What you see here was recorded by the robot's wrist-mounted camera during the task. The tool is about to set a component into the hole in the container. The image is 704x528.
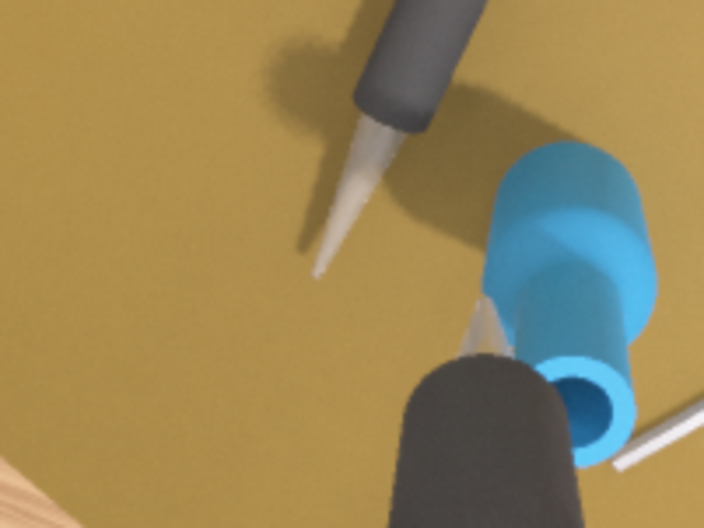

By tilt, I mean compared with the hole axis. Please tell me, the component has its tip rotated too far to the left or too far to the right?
Too far to the left.

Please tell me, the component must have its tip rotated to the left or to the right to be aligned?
To the right.

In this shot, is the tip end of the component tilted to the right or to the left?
It's tilted to the left.

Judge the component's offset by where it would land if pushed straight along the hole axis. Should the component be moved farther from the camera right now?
Yes

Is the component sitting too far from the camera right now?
No

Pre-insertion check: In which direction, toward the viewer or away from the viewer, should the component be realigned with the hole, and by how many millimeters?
Away from the viewer, 19.3 mm

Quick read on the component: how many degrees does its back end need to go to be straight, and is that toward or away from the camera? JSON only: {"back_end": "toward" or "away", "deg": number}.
{"back_end": "away", "deg": 2}

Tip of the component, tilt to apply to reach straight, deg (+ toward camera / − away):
2°

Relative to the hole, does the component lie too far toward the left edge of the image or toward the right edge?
It lies too far toward the left edge.

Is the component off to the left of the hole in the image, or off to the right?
It's off to the left.

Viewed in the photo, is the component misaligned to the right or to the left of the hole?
Left
